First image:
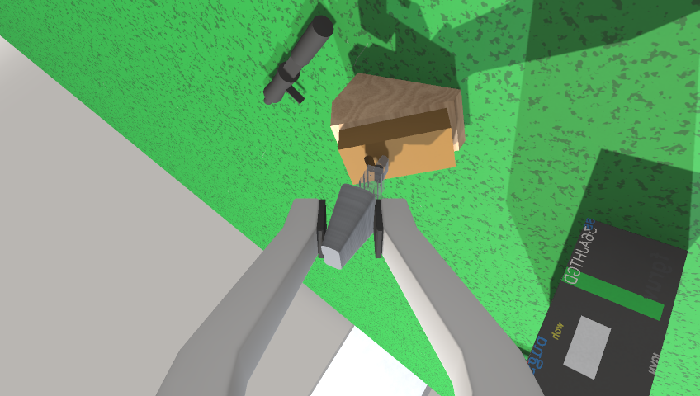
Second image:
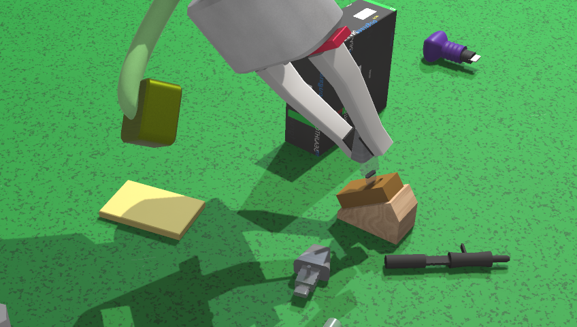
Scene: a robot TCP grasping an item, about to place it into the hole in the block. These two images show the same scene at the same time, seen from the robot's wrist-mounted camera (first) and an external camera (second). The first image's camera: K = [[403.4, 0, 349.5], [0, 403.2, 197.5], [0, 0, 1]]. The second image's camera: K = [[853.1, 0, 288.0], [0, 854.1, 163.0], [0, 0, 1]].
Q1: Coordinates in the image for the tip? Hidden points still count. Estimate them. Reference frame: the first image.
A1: (384,163)
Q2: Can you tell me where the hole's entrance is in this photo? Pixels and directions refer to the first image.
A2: (370,163)
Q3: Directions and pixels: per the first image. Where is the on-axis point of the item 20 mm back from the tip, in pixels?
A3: (364,198)
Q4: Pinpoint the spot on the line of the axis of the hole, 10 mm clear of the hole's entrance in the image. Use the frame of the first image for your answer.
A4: (370,181)
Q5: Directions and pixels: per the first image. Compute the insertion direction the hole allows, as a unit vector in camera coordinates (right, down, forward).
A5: [0.02, -0.78, 0.63]
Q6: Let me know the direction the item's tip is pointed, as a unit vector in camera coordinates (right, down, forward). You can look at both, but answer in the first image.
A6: [0.43, -0.73, 0.54]
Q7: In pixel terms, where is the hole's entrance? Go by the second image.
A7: (378,181)
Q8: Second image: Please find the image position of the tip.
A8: (371,181)
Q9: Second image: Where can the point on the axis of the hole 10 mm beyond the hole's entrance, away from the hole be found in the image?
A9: (372,169)
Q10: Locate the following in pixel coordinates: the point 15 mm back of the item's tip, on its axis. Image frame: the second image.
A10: (369,164)
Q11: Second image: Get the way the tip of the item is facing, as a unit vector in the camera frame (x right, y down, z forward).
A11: [0.15, 0.82, 0.56]
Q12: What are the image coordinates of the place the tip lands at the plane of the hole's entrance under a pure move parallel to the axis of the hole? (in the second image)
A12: (372,182)
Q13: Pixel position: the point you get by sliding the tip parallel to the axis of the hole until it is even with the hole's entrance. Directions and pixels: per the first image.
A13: (384,161)
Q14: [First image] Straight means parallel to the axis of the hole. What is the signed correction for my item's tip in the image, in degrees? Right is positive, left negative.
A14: -25°
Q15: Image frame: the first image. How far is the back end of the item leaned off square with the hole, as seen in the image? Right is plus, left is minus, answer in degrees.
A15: -25°
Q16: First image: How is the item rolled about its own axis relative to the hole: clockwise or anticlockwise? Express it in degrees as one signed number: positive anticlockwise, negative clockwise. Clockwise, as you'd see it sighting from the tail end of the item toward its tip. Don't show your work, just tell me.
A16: -13
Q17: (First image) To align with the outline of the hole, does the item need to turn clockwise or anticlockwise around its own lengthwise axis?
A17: Anticlockwise
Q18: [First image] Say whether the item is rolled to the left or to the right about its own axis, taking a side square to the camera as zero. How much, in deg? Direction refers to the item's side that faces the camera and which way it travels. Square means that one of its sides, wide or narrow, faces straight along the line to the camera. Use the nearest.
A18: 19° left
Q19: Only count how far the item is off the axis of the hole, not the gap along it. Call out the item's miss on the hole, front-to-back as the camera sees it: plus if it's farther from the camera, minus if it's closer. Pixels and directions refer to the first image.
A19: -1.3 mm
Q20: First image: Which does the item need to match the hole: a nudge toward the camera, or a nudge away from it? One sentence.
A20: It needs a nudge away from the camera.
